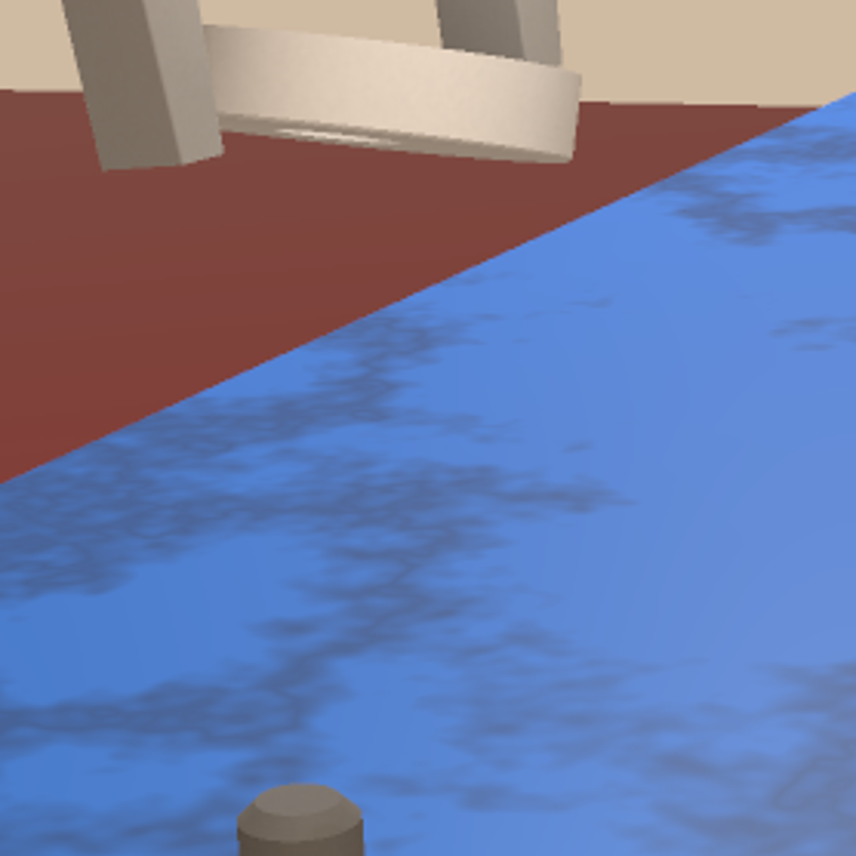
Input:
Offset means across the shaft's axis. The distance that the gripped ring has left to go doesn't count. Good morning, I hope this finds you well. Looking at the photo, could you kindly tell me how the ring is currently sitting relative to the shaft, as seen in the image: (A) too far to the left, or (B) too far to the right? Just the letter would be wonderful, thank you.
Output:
B
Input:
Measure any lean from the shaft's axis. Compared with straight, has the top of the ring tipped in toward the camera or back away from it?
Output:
It has tipped 12 degrees back away from the camera.
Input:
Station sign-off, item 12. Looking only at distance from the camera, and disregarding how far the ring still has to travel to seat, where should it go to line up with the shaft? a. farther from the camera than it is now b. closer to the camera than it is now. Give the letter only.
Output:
b
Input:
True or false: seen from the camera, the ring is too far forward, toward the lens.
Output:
False
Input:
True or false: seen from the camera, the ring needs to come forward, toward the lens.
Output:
True
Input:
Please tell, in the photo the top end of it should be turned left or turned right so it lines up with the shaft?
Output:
left
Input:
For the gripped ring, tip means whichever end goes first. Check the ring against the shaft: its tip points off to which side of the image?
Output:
Left
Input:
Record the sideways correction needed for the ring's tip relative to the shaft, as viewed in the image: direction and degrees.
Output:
Right, 11°
